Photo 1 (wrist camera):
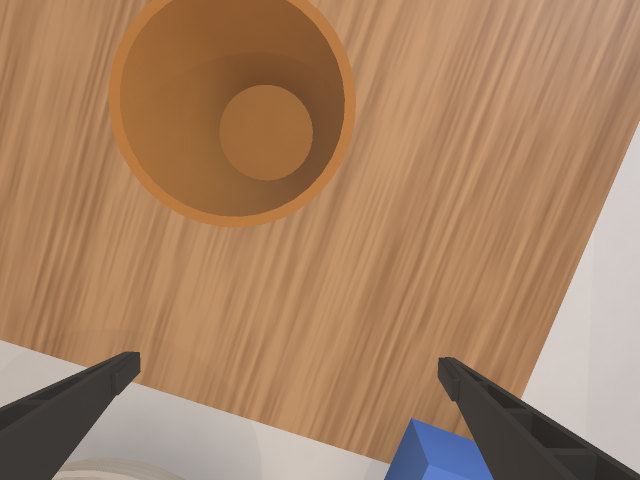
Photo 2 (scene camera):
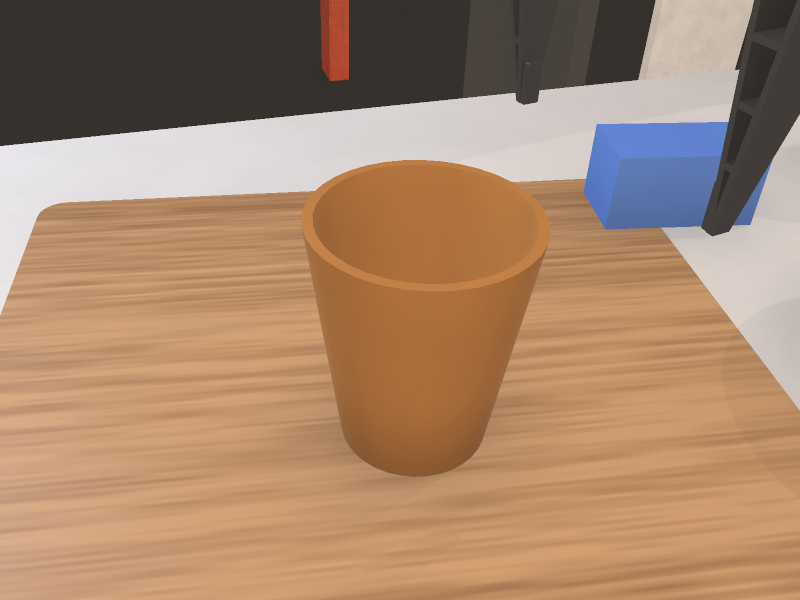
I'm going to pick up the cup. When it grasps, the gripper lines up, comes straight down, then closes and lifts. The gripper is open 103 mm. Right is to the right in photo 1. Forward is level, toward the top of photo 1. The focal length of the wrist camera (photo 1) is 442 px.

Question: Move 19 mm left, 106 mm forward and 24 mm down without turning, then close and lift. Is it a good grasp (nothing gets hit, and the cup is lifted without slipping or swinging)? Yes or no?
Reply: Yes

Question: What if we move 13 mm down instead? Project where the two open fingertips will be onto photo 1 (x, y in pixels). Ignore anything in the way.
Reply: (154, 347) and (428, 352)

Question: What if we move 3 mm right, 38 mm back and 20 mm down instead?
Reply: (173, 431) and (428, 436)

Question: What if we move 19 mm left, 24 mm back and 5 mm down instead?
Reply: (98, 418) and (381, 423)

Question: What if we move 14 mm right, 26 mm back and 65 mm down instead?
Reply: (224, 359) and (430, 363)

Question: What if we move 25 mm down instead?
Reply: (166, 336) and (421, 340)

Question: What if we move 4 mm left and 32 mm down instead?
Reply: (162, 330) and (408, 335)

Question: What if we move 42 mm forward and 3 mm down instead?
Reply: (137, 241) and (439, 247)

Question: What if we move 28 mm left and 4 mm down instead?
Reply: (65, 357) and (354, 362)
